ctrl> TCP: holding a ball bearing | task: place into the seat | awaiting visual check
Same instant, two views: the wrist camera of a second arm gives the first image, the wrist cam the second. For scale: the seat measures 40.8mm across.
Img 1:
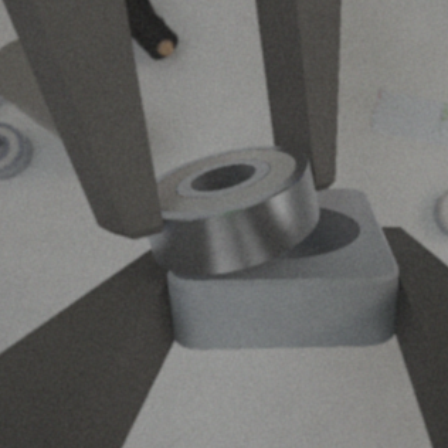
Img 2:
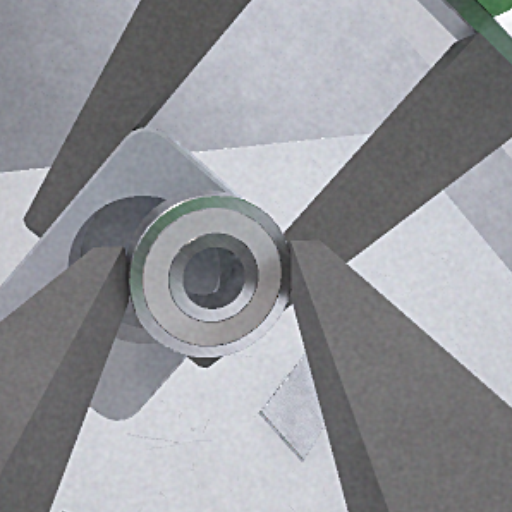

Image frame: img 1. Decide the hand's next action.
Tilt the ball bearing's back end 11° right and 7° away from the camera, pivoting on its leading end. Shift the ball bearing 11.9 mm right and 11.2 mm away from the camera. Then slide it straight in.
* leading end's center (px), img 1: (237, 226)
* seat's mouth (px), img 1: (285, 228)
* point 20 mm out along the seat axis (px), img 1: (283, 155)
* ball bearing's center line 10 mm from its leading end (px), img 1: (227, 188)
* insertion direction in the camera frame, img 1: [0.00, 0.95, 0.30]
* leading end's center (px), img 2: (204, 266)
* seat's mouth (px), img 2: (144, 271)
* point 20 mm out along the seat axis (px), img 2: (132, 290)
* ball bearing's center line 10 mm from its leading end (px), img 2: (211, 275)
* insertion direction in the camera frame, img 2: [-0.04, -0.15, 0.99]
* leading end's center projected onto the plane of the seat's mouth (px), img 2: (204, 262)
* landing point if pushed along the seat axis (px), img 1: (239, 246)
